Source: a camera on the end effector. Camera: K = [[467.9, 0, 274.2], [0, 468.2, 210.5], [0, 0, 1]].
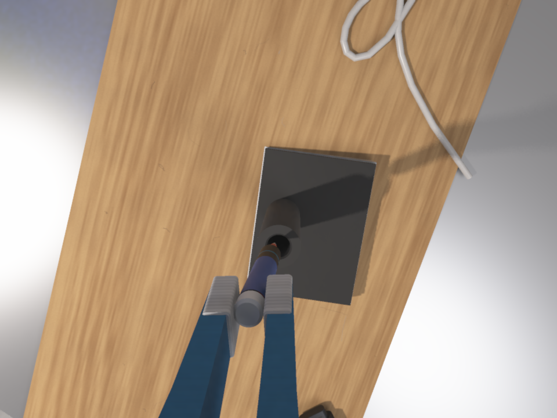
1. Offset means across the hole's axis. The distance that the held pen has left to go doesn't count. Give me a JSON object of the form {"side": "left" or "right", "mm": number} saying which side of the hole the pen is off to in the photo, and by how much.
{"side": "left", "mm": 2.1}
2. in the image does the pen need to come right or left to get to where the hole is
right
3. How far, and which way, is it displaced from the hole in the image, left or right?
2.1 mm left
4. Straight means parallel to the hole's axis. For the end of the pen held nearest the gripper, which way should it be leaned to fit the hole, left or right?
right
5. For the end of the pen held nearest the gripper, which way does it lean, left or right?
left
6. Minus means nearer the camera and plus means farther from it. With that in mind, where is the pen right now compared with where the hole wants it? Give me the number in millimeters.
-2.7 mm
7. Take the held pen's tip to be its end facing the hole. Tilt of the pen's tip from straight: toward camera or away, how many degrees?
Away, 2°
